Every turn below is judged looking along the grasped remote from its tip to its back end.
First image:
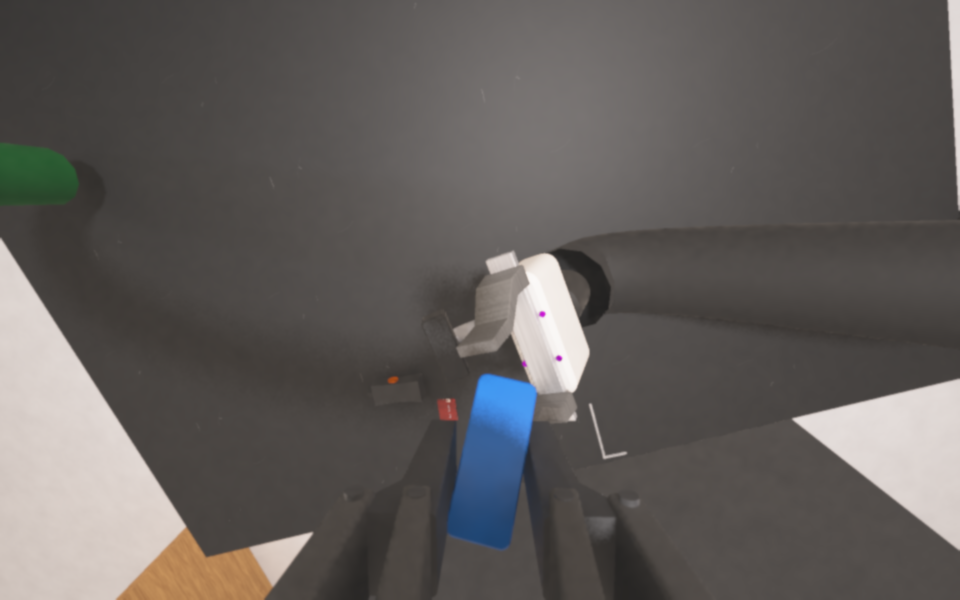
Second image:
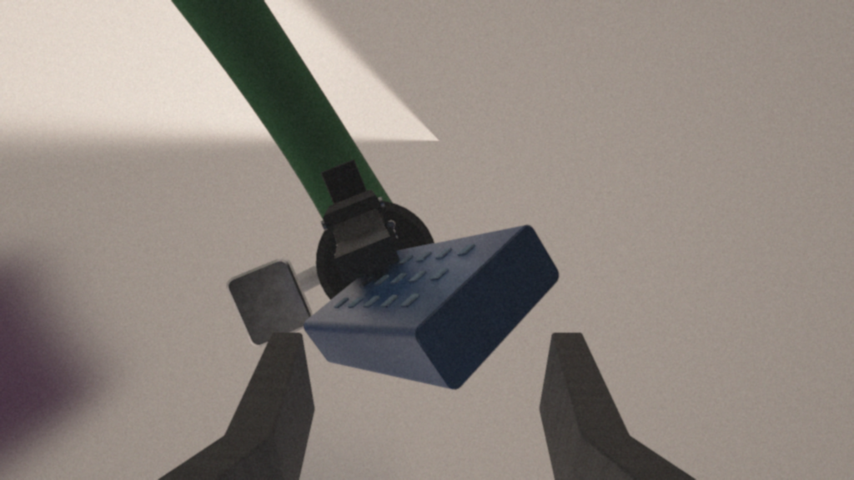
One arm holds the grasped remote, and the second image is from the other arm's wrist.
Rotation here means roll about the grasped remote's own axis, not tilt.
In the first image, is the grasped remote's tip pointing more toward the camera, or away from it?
Away

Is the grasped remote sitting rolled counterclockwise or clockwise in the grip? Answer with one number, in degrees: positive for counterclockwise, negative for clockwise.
12

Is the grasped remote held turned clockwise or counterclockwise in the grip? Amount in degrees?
Counterclockwise, 12 deg
